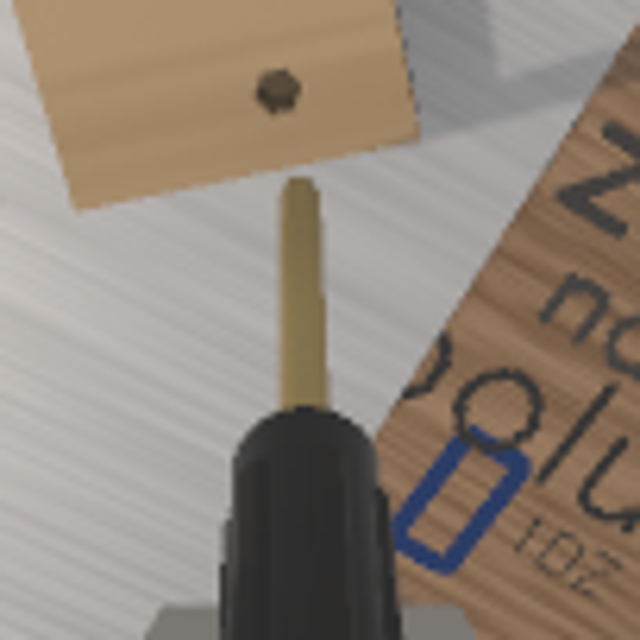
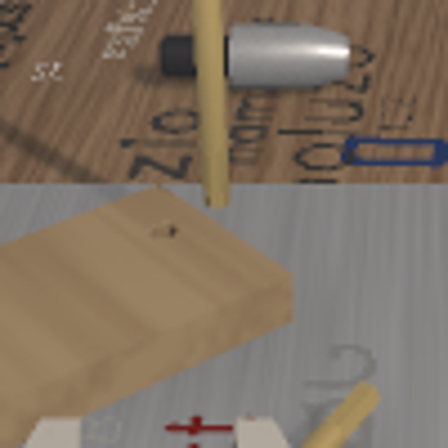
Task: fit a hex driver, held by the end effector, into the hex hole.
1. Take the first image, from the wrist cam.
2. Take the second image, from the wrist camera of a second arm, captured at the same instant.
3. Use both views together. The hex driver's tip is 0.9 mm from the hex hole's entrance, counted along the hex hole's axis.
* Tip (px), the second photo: (217, 204)

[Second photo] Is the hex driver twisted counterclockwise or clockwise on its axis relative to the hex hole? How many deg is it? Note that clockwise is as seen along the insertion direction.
Can't tell exactly from this view: probably between 12.0° clockwise and 23.0° counterclockwise. I'd look again from closer, or from another side.

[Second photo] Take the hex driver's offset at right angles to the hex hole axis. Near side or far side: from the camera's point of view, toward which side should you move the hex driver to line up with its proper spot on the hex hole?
Near side

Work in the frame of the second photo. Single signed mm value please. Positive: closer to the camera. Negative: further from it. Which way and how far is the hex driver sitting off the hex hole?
-5
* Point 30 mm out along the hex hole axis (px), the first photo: (276, 214)

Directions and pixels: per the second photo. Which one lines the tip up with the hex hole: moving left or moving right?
Left

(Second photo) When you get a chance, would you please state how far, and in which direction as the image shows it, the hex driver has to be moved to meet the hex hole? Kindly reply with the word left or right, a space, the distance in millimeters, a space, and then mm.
left 9 mm
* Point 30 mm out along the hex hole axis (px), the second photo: (146, 44)
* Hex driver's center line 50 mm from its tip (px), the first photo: (305, 440)
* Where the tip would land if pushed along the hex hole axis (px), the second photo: (217, 209)
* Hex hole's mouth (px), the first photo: (279, 92)
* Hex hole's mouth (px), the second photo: (162, 230)
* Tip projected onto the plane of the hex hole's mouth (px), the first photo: (299, 190)
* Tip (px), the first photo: (299, 193)

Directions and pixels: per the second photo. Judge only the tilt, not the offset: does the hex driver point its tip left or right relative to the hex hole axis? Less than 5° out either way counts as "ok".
ok
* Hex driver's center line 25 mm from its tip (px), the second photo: (209, 51)
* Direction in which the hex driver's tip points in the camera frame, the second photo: [0.05, 0.77, 0.64]
